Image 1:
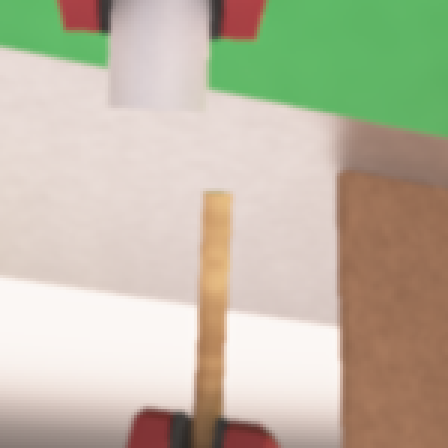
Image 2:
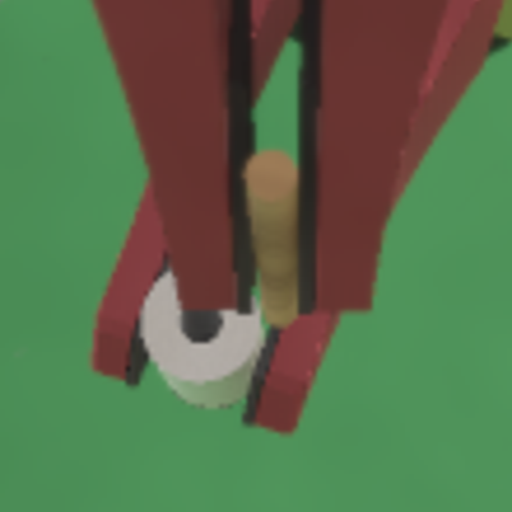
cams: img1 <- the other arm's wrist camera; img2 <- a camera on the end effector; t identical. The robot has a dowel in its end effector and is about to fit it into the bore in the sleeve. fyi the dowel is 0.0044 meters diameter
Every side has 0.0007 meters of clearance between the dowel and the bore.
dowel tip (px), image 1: [217, 192]
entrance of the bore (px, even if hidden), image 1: [155, 108]
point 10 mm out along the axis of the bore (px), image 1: [152, 174]
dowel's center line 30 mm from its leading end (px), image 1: [208, 403]
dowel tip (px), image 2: [280, 309]
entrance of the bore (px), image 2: [200, 321]
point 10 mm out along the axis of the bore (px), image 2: [196, 308]
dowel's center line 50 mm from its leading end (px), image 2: [274, 221]
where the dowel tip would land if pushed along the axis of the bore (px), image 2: [281, 324]
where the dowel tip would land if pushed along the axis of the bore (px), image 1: [221, 112]
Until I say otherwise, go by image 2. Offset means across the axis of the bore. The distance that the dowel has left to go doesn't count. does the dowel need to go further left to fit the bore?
yes
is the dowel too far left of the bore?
no
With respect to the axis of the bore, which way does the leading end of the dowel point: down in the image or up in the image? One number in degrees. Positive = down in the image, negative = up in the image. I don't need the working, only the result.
0
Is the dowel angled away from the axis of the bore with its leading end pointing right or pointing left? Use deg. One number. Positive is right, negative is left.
0
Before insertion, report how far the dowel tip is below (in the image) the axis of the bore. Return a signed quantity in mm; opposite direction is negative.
0
